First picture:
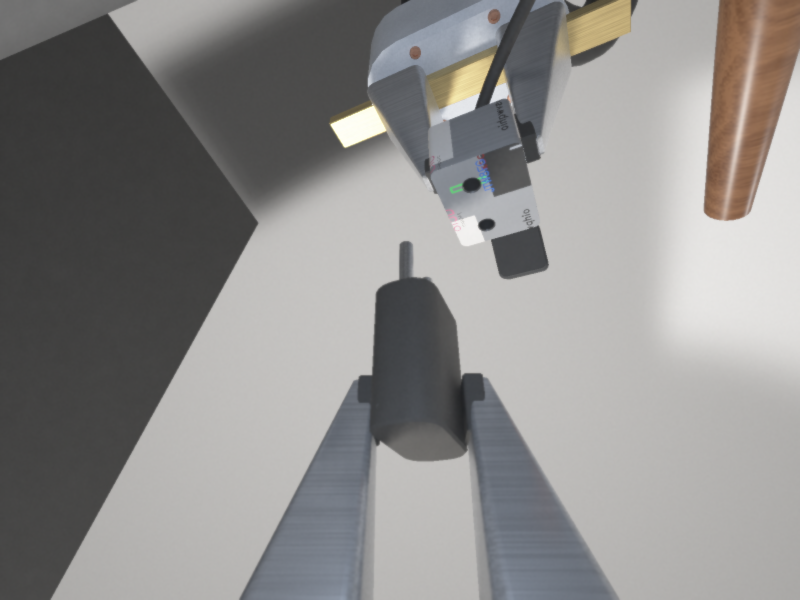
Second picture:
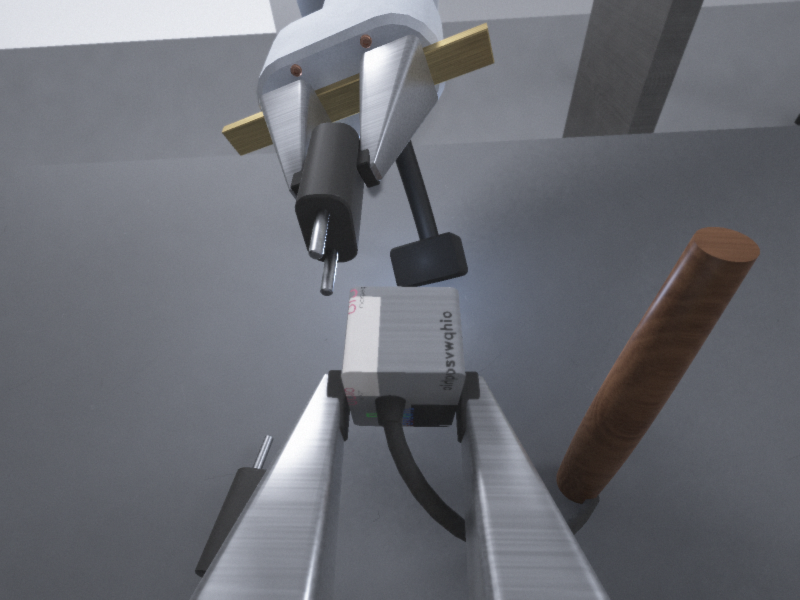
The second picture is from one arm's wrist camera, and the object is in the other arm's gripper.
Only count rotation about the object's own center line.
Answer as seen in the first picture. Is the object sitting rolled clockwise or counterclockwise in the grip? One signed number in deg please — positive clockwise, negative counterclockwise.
-19
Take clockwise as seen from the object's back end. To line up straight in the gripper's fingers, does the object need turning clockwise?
Yes
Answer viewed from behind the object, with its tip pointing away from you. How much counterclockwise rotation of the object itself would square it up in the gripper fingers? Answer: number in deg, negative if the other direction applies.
-19
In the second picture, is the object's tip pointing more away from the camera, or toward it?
Toward
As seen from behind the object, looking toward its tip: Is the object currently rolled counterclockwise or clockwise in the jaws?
Counterclockwise
